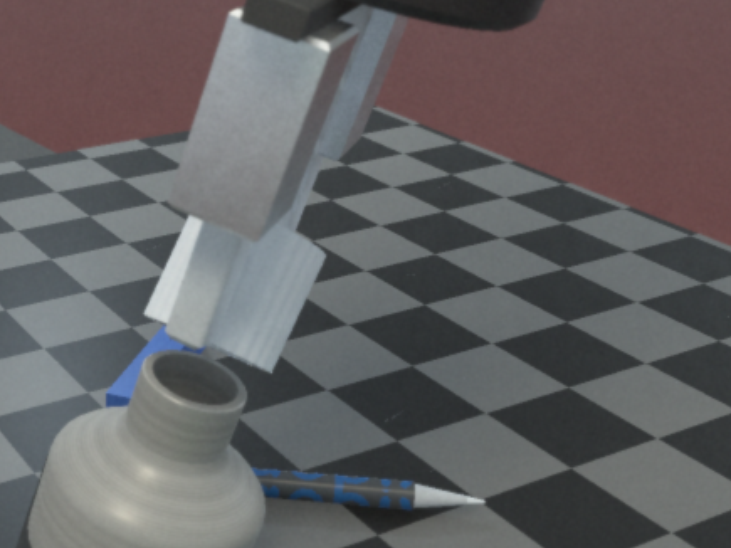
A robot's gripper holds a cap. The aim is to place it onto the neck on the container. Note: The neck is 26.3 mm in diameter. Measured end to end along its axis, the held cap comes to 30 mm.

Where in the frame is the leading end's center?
[207, 343]
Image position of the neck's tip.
[195, 378]
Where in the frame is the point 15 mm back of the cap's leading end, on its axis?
[234, 285]
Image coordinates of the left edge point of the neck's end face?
[146, 360]
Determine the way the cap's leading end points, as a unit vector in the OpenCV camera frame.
[-0.42, 0.91, 0.04]
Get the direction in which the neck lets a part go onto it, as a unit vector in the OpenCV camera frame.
[-0.25, 0.82, 0.51]
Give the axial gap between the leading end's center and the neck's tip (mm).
11
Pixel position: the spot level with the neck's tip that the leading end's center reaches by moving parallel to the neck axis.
[192, 382]
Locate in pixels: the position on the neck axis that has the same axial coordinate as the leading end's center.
[209, 340]
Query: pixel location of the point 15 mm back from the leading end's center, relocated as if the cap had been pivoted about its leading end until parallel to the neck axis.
[227, 288]
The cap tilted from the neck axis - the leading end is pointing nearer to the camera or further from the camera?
Nearer
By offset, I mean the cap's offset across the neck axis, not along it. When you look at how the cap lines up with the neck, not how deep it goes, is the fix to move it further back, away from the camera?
Yes
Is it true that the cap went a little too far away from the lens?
No
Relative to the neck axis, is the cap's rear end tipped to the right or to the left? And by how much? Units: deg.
5 degrees right
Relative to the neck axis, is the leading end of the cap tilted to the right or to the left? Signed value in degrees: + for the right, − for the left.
-5
